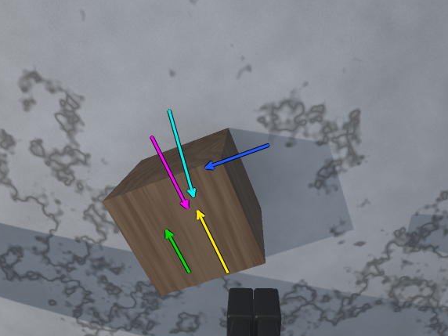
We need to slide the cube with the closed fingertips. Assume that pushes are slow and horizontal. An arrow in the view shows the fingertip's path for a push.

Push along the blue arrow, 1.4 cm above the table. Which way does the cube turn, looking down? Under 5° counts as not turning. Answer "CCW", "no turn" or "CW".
CCW

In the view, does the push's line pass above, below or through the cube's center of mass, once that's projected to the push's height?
Above it

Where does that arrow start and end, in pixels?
From (268, 145) to (206, 167)
